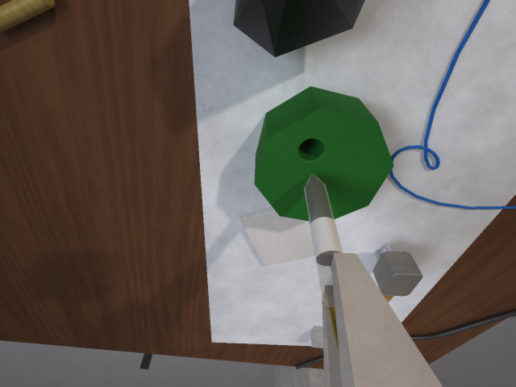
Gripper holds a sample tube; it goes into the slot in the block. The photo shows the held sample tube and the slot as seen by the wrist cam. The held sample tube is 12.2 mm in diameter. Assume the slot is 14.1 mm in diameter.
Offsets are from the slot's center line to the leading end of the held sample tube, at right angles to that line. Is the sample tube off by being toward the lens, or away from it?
Away from the lens, 16.3 mm.
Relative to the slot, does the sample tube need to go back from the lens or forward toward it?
Forward toward the lens, 16.3 mm.
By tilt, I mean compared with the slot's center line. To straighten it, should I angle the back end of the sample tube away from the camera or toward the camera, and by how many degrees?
Toward the camera, 5 degrees
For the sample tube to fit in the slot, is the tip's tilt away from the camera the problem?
No
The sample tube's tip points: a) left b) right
b
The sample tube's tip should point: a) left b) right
a
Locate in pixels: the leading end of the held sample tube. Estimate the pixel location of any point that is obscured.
(312, 175)
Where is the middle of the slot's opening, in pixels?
(311, 150)
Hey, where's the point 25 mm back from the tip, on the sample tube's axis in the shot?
(318, 206)
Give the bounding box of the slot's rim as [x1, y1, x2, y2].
[298, 139, 323, 161]
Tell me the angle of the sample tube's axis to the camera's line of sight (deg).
41°
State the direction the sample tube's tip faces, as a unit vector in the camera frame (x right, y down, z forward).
[0.00, -0.69, 0.72]
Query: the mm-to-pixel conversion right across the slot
1.8
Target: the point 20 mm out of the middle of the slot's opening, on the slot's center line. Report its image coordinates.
(316, 170)
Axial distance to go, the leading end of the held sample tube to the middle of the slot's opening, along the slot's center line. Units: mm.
1.1 mm
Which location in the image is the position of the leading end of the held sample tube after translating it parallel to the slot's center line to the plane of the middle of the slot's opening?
(311, 174)
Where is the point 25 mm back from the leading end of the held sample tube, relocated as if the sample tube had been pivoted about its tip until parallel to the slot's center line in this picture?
(319, 203)
